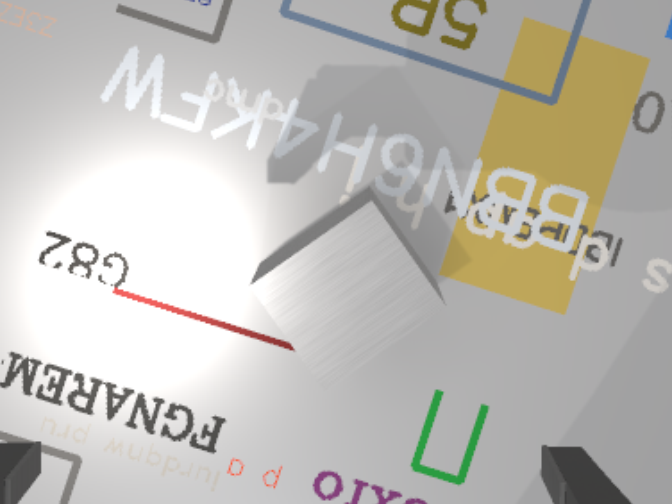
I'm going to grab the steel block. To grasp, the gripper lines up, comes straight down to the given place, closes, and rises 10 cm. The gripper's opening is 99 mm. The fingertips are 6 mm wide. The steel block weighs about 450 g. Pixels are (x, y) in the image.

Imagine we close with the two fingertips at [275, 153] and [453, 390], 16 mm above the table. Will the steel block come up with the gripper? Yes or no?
Yes
